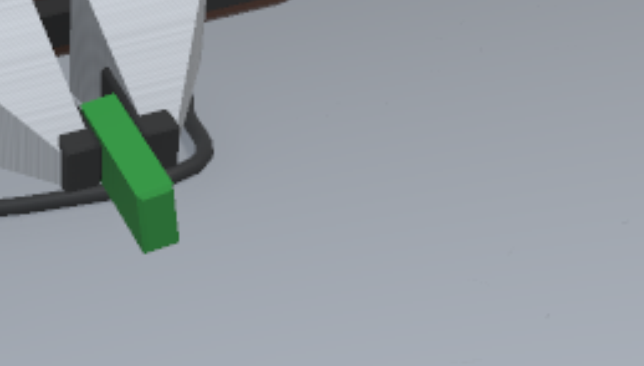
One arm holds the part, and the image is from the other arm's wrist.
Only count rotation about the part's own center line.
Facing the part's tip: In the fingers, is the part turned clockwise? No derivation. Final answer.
No
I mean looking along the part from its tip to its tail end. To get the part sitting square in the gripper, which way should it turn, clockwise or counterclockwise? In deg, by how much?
Clockwise, 7°
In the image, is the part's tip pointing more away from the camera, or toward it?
Toward
